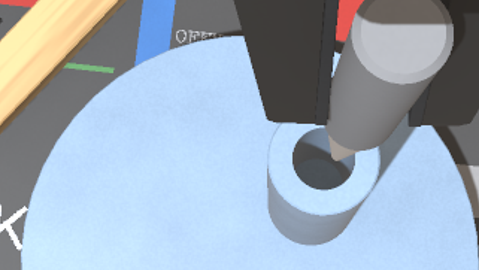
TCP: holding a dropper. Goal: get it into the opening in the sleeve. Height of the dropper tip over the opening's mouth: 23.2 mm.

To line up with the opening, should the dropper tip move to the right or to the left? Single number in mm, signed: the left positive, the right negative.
+2
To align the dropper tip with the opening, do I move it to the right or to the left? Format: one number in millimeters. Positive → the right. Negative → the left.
-2
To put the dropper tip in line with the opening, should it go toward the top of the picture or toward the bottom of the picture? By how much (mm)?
up, 2 mm
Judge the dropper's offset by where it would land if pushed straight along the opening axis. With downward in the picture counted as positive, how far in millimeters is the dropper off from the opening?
+2 mm
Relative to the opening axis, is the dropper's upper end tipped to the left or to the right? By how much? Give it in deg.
right, 1.2 degrees
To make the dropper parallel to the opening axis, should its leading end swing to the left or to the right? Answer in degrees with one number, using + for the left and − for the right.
-1.2
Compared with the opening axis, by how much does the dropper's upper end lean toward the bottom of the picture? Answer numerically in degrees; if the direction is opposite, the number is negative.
+0.4
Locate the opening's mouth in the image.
(323, 158)
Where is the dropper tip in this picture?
(337, 155)
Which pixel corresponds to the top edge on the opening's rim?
(323, 127)
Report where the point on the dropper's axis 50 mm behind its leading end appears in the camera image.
(359, 114)
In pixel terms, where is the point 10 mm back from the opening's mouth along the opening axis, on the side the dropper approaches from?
(325, 152)
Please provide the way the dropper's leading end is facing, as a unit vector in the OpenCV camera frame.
[0.01, 0.14, 0.99]
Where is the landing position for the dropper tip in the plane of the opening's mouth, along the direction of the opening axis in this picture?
(331, 170)
